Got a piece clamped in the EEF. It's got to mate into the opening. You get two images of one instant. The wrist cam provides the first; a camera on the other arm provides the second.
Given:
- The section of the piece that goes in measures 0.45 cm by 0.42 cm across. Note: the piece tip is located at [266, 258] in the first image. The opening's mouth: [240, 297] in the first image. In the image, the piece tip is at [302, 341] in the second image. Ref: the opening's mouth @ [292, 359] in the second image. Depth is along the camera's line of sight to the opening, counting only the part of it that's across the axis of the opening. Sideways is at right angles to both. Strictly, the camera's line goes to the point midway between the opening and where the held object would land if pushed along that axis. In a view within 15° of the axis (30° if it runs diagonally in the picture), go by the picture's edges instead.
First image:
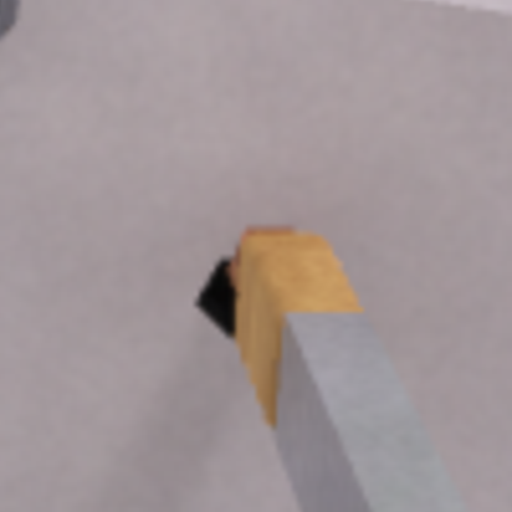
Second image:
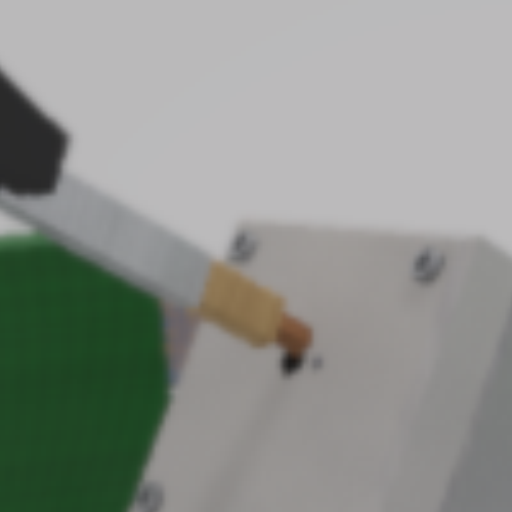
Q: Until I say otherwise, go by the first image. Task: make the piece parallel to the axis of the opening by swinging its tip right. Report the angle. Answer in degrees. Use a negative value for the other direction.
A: 0

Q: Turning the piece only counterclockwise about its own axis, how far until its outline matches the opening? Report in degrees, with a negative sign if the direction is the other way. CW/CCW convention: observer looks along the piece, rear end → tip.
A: -8

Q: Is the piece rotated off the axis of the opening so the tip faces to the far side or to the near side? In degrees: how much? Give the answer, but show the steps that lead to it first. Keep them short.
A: If it were straight, the piece would be seen about 21° from end-on
It's seen about 20° from end-on
Its rear end leans 21 - 20 = 1° to the near side, so its tip points to the far side
Answer: far side, 1°

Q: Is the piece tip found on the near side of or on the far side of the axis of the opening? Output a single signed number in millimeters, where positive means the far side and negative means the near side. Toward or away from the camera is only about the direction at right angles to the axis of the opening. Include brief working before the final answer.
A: The first image: tip at [266, 258], opening at [240, 297]
The second image: tip at [302, 341], opening at [292, 359]
Let g be the gap along the axis, d the offset away from the first image's camera, and s the offset to the right in the first image
s ≈ 2.3 mm
In the first image it looks -1.6 mm out along the axis: 0.37 g + 0.93 d - 0.02 s = -1.6
In the second image it looks -0.1 mm out along the axis: 0.79 g - 0.44 d - 0.43 s = -0.1
Solving: g = 0.2 mm, d = -1.7 mm
Answer: -1.7
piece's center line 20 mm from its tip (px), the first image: [320, 380]
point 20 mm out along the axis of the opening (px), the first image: [293, 429]
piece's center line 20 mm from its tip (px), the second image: [193, 280]
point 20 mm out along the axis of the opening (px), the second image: [183, 301]
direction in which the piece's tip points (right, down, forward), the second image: [0.62, 0.32, 0.71]
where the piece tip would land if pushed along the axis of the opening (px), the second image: [303, 341]
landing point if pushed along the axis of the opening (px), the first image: [266, 256]
